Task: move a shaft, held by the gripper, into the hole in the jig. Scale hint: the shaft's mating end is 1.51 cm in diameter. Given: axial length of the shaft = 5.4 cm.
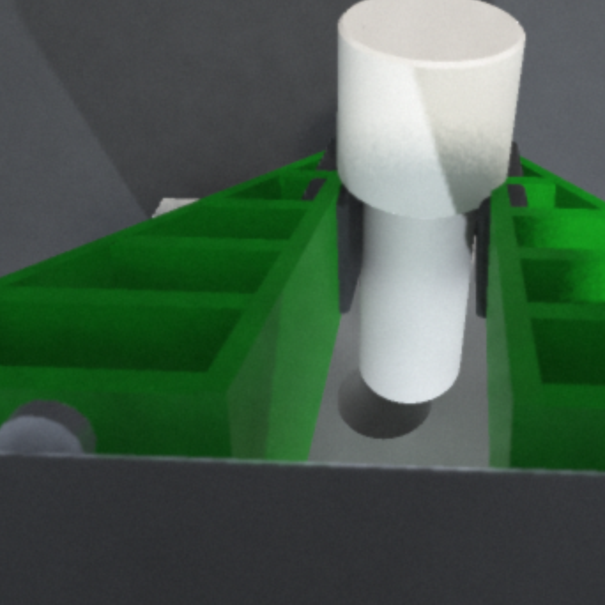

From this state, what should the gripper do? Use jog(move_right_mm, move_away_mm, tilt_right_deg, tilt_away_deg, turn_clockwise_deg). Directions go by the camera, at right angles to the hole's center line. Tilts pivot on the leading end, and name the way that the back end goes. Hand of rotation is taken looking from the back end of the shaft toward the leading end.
jog(-3.5, 3.1, 0, 2, 0)
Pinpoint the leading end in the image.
(409, 359)
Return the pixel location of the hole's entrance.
(385, 396)
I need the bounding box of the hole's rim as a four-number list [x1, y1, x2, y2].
[336, 359, 432, 438]
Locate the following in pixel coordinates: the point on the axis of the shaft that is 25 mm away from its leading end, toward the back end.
(418, 225)
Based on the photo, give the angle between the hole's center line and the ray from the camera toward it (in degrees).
41 deg
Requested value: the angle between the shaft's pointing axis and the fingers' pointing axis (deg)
81 deg
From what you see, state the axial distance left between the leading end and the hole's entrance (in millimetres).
11 mm
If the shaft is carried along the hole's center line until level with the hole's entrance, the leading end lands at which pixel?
(406, 413)
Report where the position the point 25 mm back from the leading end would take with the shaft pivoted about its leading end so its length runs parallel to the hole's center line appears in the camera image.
(417, 222)
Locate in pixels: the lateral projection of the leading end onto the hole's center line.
(387, 343)
